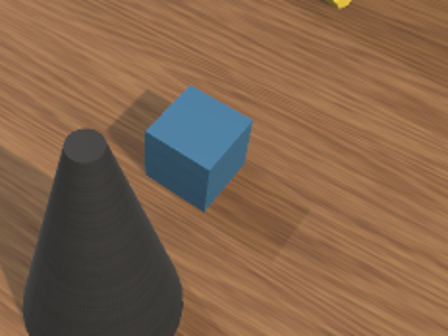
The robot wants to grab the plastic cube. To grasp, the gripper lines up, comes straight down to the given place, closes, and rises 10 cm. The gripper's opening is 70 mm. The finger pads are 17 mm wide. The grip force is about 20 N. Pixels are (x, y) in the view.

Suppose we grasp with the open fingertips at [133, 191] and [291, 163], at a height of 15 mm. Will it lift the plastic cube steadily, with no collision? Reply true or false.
false
